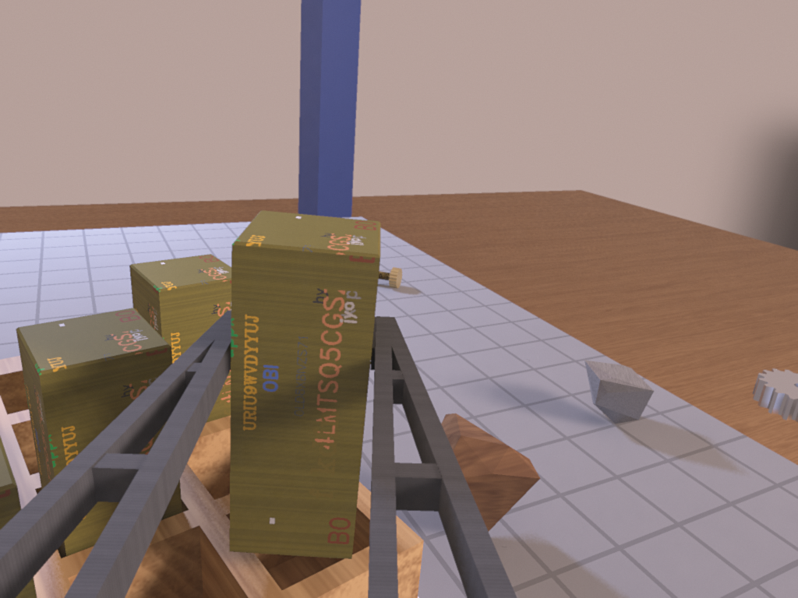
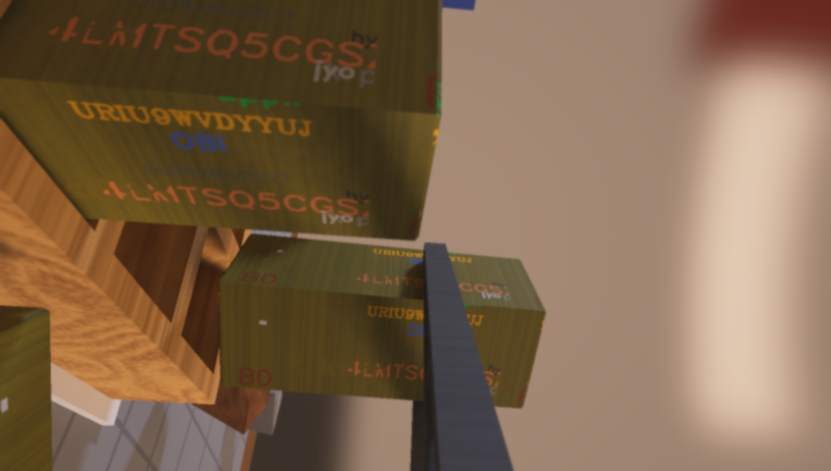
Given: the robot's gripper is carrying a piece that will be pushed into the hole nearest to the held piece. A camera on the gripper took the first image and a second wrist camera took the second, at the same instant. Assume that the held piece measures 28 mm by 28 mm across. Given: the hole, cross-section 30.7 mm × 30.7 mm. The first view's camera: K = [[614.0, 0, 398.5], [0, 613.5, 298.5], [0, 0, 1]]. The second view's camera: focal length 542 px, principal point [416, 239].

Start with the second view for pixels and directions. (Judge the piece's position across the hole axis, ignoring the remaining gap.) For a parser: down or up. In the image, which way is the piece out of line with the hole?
down
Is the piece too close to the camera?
Yes.
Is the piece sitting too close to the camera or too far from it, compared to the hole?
Too close
